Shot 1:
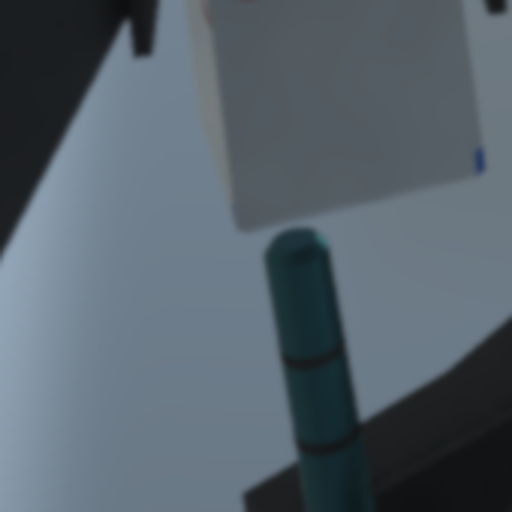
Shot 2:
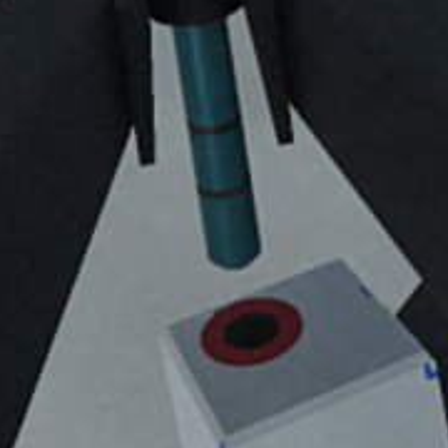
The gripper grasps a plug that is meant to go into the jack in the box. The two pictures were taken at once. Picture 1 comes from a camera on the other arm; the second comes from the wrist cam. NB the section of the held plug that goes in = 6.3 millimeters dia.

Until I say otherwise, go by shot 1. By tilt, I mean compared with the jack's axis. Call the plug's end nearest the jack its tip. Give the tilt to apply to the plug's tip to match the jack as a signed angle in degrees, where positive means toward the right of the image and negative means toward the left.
+3°

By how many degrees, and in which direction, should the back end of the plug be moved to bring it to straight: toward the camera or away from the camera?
2°, away from the camera

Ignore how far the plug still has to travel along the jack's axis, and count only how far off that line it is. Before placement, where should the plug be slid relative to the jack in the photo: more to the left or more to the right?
It should be slid more to the right.
